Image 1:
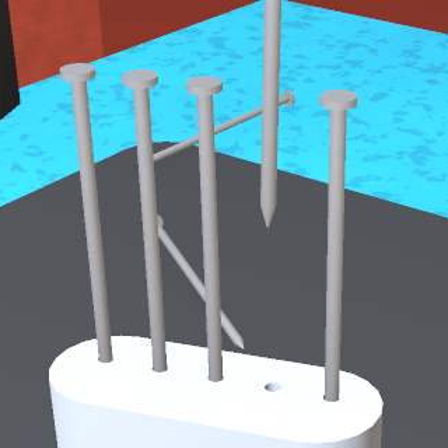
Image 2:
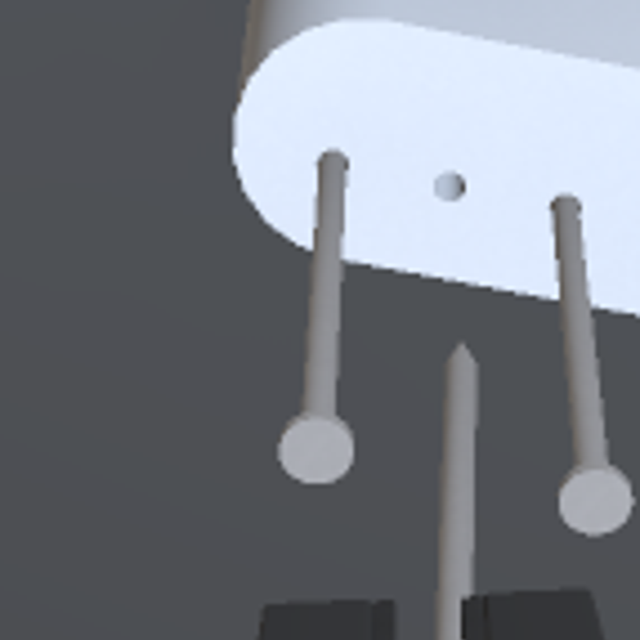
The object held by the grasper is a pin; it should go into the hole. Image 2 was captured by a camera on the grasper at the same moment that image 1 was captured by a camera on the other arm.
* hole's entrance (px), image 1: [273, 387]
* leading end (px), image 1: [267, 226]
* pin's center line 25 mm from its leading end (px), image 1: [272, 35]
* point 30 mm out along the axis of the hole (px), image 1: [271, 193]
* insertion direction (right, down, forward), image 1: [0.01, 0.83, 0.56]
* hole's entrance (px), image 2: [449, 186]
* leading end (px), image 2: [461, 344]
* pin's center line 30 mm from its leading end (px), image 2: [454, 595]
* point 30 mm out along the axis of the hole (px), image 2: [454, 373]
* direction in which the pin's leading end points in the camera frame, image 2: [0.03, -0.48, 0.88]
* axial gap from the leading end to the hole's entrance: 25.0 mm
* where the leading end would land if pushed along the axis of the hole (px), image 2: [457, 191]
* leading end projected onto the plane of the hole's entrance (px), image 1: [269, 385]
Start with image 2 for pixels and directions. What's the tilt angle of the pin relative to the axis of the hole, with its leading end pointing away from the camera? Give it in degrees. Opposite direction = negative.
-3
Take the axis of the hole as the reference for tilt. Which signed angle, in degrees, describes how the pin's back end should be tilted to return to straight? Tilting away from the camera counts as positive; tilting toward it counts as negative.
-3°
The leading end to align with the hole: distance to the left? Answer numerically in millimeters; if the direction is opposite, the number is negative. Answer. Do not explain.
0.6
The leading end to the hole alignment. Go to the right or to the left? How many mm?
left, 0.6 mm
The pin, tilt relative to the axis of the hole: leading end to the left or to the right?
right
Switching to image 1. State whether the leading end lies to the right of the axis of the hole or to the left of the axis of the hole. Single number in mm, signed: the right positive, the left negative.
-0.5
